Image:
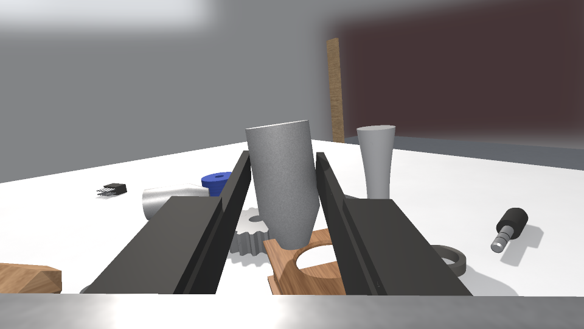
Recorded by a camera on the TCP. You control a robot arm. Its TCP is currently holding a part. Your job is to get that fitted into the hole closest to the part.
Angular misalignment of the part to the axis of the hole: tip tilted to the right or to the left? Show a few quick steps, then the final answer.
Tip at [294, 243]
50 mm back along its center line: [279, 142]
If it were straight, that would be at [284, 142]
The difference has a component of 5.5 px to the left
At about 2.16 px/mm, that's 5.5 / 2.16 = 2.5 mm
Its rear end leans asin(2.5 / 50) = 3° that way, so its tip points to the right
Answer: Right
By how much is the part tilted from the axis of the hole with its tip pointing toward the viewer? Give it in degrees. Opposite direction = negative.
4
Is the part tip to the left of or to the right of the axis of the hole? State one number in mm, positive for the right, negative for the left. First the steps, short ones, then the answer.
Tip at [294, 243], hole at [330, 256]
Gap along the axis ≈ 7.6 mm
Pushed straight in, it lands at [296, 257]
Its miss has a component of 34.1 px to the left
Scale that way ≈ 2.03 px/mm
Offset = 34.1 / 2.03 = 16.8 mm
Answer: -16.8
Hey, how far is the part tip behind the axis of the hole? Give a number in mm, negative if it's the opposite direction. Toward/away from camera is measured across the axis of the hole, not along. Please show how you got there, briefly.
Tip at [294, 243], hole at [330, 256]
Gap along the axis ≈ 7.6 mm
Pushed straight in, it lands at [296, 257]
Its miss has a component of 1.7 px away from the viewer
Scale that way ≈ 1.03 px/mm
Offset = 1.7 / 1.03 = 1.7 mm
Answer: 1.7
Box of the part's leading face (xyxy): [280, 237, 309, 250]
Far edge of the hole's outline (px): [327, 241]
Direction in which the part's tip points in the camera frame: [0.14, 0.98, 0.15]
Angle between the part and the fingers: 98 degrees
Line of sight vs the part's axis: 67 degrees
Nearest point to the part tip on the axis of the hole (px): [329, 242]
